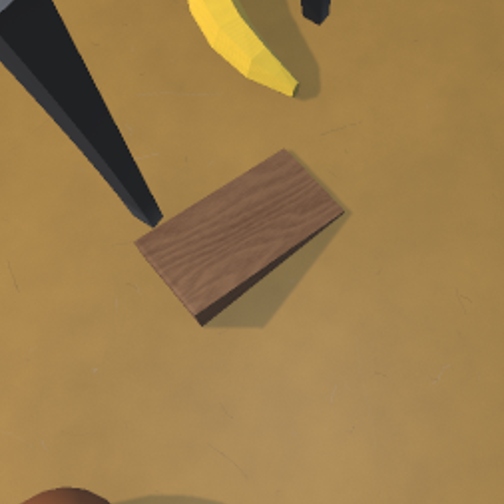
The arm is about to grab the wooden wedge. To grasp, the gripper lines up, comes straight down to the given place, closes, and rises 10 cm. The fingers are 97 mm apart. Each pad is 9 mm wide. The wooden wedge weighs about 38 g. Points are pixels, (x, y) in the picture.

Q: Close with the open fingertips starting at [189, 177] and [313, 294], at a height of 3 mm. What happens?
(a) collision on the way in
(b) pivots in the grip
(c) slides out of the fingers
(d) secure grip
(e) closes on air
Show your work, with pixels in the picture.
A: Way in: clear.
The fingers overlap it by 10 mm from their tips.
Width at the pads: 51 mm
Once gripped, the pads press on it about 5° from head-on.
Weight: about 38 g
Center of mass: [225, 243], 14 mm horizontally from the middle of where it's gripped
The pads can hold that.
Answer: d
